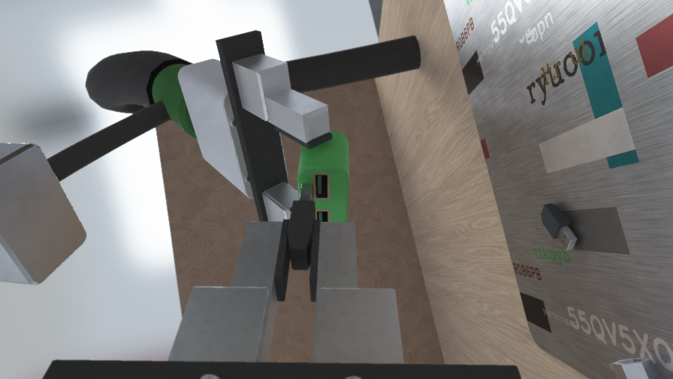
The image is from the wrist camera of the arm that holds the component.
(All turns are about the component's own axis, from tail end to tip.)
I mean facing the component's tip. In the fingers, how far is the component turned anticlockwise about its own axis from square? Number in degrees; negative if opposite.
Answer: 0
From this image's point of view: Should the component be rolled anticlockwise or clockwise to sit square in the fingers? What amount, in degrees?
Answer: 0 degrees
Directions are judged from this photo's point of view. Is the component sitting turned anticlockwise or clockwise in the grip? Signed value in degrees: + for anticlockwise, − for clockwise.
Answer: 0
